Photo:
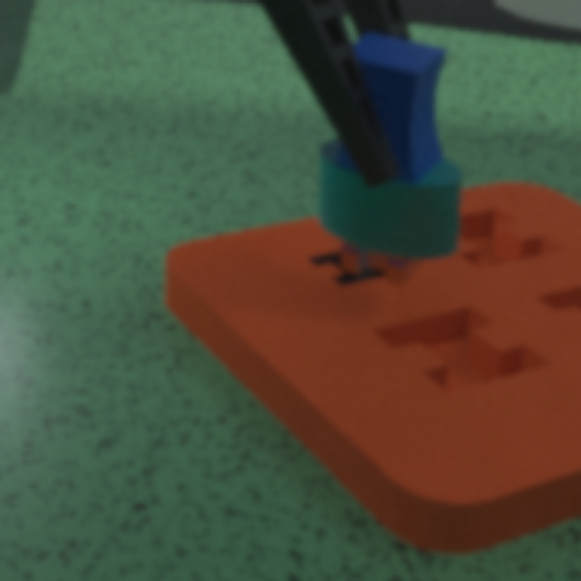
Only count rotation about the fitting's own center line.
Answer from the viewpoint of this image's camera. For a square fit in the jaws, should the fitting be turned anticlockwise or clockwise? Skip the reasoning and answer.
anticlockwise

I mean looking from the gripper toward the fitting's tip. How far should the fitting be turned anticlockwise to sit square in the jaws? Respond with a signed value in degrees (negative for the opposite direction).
8
